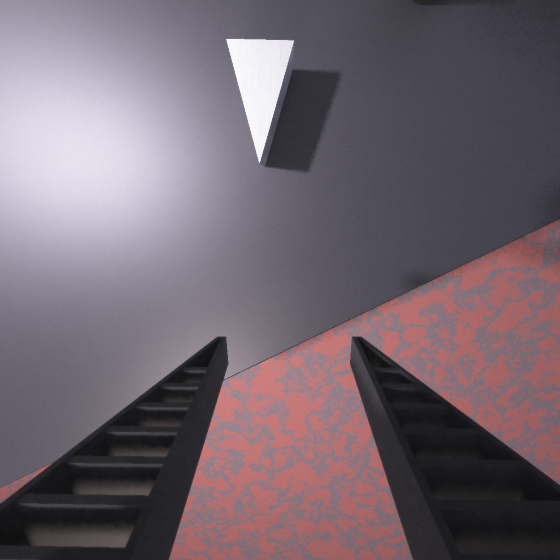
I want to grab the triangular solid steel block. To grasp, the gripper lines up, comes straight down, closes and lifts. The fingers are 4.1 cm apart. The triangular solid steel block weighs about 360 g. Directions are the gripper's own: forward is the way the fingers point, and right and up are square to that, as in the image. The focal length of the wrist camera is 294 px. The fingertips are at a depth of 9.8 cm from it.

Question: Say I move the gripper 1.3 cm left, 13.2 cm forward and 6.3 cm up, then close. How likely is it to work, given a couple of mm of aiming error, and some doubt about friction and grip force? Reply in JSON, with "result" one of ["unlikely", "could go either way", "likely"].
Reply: {"result": "could go either way"}

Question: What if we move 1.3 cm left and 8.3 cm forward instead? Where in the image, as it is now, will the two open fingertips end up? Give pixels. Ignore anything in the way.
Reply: (233, 275) and (301, 275)

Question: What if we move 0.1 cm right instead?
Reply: (229, 350) and (352, 350)
